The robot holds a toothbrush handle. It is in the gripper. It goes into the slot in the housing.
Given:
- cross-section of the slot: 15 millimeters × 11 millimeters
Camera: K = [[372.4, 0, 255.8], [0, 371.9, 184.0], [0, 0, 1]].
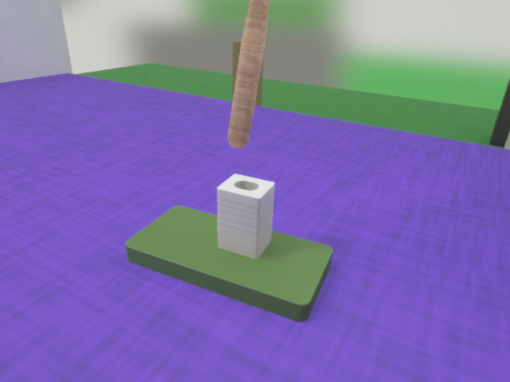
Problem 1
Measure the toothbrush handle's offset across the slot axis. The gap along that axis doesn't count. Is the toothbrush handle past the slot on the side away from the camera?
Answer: Yes
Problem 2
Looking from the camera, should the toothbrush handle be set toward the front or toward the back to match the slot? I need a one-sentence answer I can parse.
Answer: It should be set toward the front.
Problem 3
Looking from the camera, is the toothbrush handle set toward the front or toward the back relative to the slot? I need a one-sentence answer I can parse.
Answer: It is set toward the back.
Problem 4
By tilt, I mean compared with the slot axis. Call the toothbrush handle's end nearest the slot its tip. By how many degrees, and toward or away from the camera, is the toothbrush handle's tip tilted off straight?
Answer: 3 degrees, toward the camera.
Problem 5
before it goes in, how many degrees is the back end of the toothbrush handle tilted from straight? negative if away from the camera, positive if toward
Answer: -3°
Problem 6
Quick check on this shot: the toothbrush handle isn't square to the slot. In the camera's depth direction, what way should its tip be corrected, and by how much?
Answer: Away from the camera, 3°
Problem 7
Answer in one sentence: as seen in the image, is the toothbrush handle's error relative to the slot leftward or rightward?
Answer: Its error is leftward.
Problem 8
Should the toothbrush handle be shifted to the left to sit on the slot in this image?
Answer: No
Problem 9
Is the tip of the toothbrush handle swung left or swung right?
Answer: It's swung left.
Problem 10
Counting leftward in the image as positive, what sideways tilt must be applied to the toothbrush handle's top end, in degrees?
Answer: 8°
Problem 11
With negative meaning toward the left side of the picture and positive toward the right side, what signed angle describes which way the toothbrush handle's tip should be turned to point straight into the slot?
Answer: +8°
